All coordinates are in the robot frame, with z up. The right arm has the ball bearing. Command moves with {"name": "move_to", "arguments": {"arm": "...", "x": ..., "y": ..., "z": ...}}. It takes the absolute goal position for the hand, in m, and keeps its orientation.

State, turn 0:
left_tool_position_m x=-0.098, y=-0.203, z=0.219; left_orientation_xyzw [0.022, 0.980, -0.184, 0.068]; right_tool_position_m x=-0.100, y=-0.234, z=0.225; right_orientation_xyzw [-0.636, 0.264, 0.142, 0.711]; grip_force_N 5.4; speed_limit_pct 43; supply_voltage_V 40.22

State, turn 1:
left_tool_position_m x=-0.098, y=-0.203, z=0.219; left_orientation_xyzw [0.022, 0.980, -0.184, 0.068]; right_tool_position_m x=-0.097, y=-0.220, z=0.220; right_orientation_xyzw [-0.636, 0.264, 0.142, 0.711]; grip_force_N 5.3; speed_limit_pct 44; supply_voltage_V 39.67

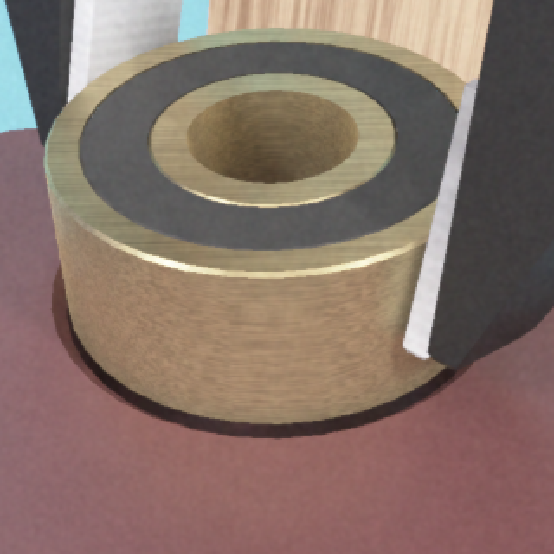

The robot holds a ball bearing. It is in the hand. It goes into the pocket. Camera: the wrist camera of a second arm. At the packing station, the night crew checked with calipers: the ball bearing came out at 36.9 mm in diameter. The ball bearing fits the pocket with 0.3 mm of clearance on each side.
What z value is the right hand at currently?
0.220
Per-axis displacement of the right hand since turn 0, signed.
x=0.003, y=0.014, z=-0.005
